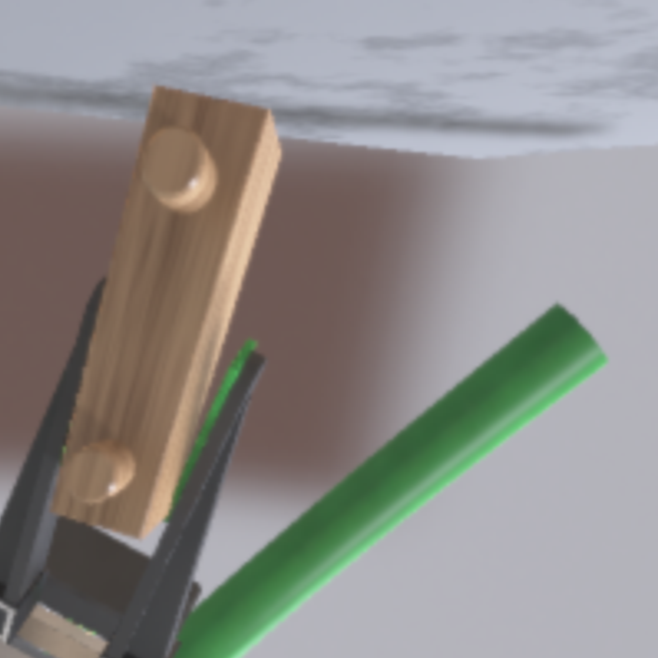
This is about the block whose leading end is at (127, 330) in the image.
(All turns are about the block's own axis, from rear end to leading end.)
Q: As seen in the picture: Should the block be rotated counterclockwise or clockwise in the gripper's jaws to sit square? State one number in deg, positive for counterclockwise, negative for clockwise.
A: -11
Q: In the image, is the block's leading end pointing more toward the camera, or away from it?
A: Toward
